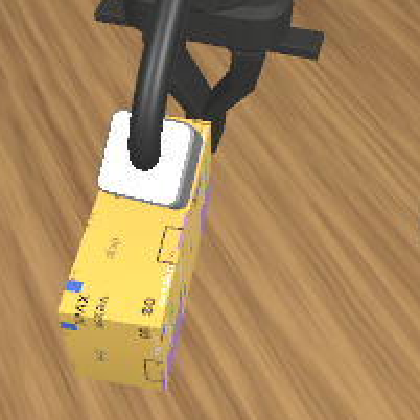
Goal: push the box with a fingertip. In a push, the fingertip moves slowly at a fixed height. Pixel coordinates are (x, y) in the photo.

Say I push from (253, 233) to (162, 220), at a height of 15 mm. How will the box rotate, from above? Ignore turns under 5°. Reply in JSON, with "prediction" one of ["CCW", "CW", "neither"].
{"prediction": "CCW"}
